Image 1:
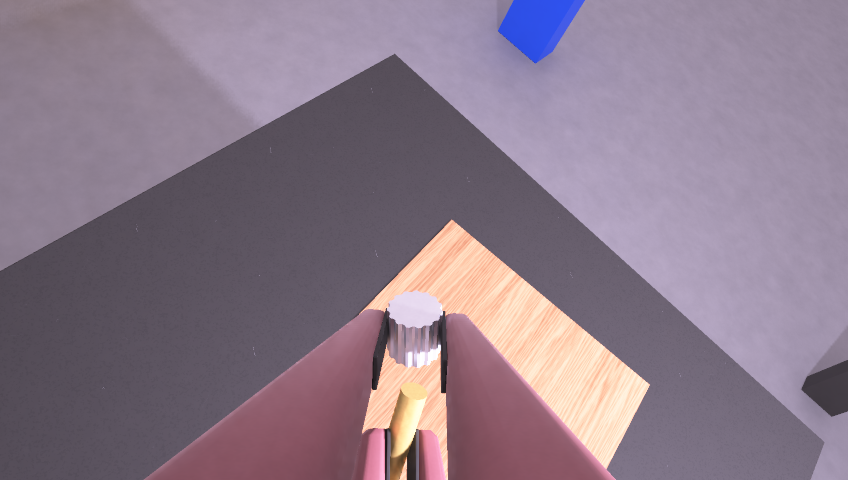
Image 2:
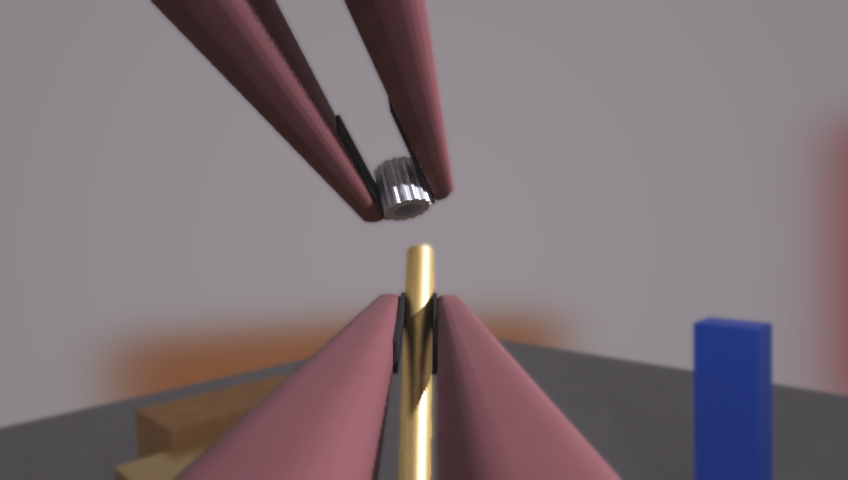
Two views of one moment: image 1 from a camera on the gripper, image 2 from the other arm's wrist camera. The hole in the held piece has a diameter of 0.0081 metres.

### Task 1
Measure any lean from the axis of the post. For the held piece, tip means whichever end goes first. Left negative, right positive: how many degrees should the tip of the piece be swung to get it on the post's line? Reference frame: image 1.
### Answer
-11°
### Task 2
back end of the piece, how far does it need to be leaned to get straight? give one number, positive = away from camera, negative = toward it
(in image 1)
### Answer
+15°
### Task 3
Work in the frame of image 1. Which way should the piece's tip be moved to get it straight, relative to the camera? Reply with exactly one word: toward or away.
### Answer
toward
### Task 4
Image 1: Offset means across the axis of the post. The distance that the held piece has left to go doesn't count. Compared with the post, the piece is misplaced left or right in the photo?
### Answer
Left
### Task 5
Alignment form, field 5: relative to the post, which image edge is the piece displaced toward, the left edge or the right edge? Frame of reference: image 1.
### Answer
Left edge
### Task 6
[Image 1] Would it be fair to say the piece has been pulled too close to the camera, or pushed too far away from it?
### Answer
pulled
